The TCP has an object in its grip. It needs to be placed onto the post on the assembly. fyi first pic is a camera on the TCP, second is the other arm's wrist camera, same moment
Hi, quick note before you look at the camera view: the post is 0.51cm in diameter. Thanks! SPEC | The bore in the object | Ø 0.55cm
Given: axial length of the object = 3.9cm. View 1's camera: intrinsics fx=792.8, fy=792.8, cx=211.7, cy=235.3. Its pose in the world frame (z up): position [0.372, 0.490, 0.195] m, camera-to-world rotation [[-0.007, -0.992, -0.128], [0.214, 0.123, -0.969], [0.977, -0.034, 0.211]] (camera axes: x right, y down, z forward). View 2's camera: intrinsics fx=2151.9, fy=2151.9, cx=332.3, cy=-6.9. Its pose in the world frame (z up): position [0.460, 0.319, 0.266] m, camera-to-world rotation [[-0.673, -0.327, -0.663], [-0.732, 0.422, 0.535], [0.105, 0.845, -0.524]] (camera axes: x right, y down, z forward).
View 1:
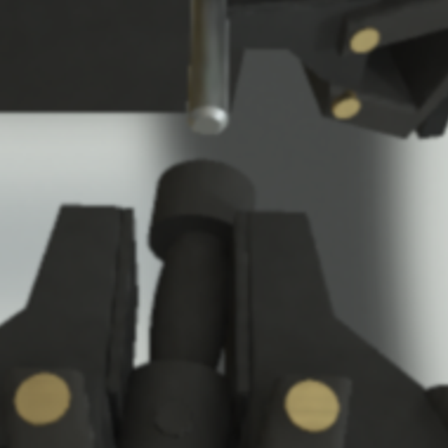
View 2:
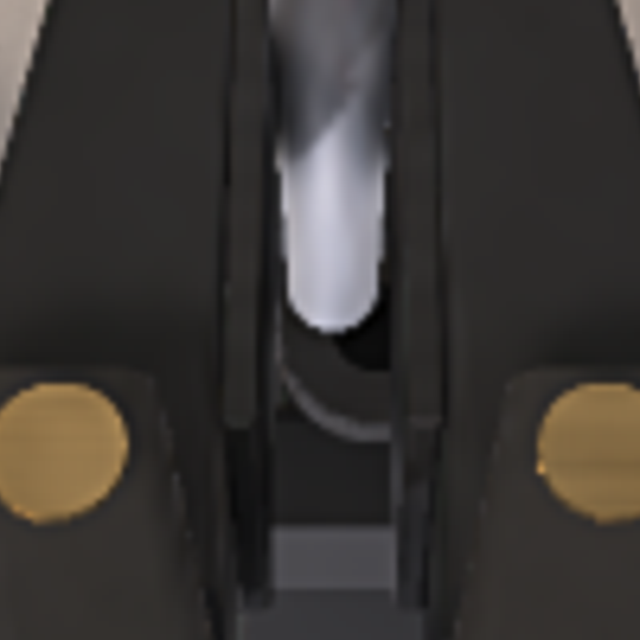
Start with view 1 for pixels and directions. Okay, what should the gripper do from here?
Tilt the object's rear end 5° right, pivoting on its leading end. Shift the object 2.6 mm toward the camera. Then slide it straight on.
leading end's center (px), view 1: (206, 190)
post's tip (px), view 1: (207, 125)
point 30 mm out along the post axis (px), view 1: (204, 338)
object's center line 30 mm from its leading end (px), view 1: (175, 422)
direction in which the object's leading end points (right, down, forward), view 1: [0.10, -0.81, 0.58]
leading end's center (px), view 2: (376, 327)
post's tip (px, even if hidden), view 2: (332, 290)
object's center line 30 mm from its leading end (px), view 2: (365, 388)
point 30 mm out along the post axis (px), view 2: (332, 400)
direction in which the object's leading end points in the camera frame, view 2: [0.01, -0.30, -0.95]
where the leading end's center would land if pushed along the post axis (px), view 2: (378, 291)
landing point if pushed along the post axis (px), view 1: (207, 139)

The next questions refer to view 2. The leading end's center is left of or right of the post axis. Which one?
right
